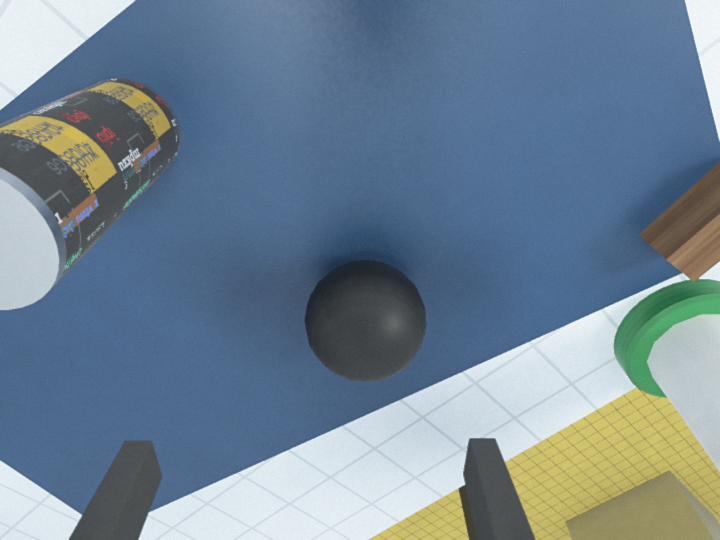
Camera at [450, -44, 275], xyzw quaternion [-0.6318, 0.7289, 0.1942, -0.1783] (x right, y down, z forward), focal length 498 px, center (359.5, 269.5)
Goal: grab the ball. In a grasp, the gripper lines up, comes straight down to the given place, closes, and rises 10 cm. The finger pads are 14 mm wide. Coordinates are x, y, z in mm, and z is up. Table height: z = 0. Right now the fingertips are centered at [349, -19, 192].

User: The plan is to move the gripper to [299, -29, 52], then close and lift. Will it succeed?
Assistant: No

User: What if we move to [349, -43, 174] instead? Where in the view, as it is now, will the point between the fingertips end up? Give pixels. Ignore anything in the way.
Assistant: [403, 395]

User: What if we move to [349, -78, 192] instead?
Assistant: [554, 432]
